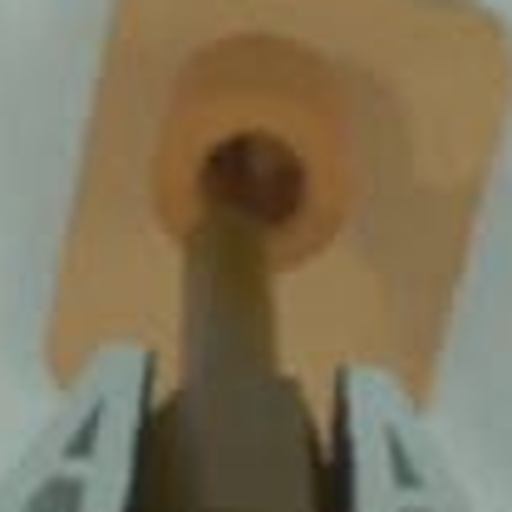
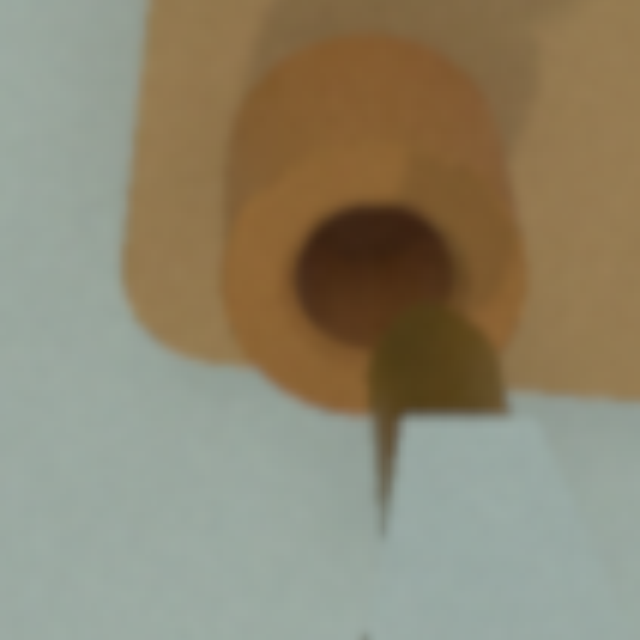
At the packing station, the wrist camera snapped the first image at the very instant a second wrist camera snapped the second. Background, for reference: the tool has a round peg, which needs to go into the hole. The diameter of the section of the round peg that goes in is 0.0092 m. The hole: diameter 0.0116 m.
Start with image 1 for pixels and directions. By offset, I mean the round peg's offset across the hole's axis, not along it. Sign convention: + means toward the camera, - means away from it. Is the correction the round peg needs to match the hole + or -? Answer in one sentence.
The correction is +.

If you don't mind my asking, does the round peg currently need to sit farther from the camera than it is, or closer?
closer

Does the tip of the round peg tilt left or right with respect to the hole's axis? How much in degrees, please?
3° left

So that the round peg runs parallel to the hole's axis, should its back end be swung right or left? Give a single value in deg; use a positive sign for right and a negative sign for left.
-3

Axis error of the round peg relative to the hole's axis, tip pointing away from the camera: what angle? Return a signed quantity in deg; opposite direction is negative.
0

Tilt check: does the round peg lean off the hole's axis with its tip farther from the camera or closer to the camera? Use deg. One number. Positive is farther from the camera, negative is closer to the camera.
0
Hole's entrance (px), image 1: (251, 187)
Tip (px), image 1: (225, 227)
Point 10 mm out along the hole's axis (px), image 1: (249, 225)
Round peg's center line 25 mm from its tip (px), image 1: (229, 339)
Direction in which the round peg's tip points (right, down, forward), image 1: [-0.02, -0.36, 0.93]
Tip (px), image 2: (428, 336)
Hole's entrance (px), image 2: (375, 284)
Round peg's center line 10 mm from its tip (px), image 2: (438, 406)
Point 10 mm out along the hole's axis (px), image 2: (381, 357)
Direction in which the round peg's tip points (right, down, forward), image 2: [-0.05, -0.25, 0.97]
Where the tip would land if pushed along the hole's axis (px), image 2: (425, 314)
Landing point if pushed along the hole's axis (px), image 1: (226, 215)

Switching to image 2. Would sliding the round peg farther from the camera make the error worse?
Yes
